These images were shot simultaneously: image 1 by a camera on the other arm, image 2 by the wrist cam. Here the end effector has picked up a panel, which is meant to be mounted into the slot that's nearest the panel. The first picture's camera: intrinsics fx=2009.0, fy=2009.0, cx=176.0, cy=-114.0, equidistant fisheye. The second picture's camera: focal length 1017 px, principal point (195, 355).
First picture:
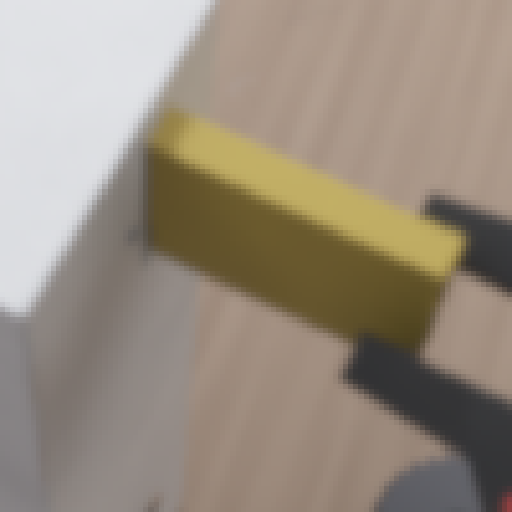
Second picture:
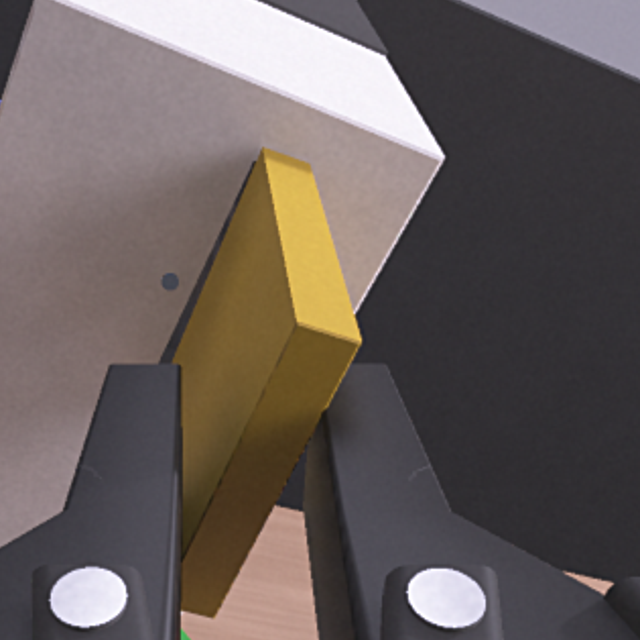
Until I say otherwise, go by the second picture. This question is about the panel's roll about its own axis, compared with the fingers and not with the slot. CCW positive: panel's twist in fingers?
-20°
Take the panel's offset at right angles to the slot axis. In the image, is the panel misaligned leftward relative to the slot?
No
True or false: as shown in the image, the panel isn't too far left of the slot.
True
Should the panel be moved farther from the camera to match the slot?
Yes
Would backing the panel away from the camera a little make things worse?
No
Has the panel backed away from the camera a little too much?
No
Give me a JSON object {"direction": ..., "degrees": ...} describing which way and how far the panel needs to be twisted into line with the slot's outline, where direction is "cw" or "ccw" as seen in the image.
{"direction": "cw", "degrees": 3}
